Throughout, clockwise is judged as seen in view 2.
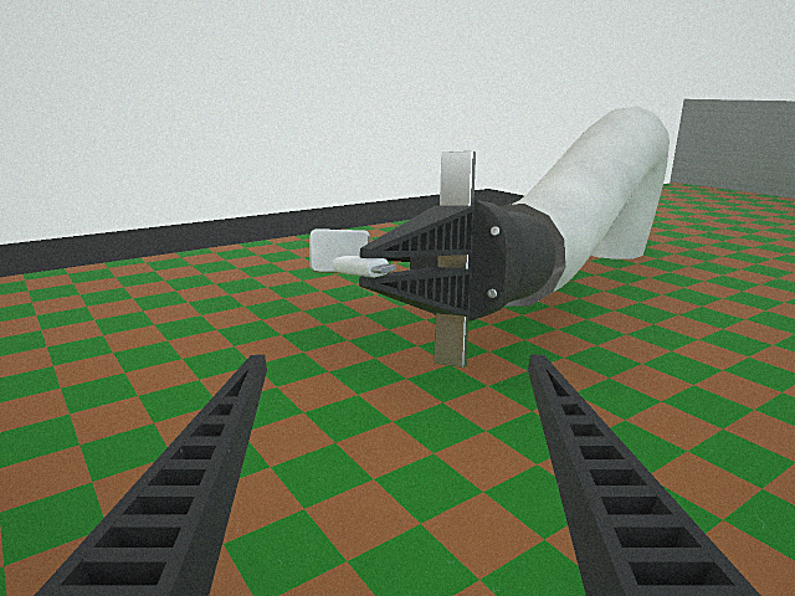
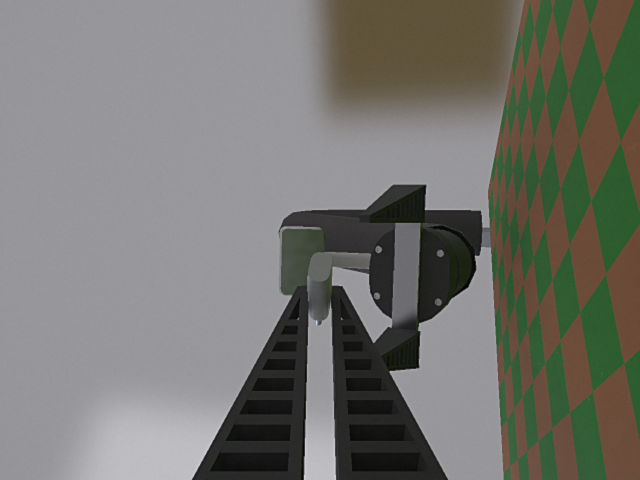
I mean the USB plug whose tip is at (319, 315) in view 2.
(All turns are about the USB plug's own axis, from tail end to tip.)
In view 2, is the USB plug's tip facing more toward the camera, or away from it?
Away
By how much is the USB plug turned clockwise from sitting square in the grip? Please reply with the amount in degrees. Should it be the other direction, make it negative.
11
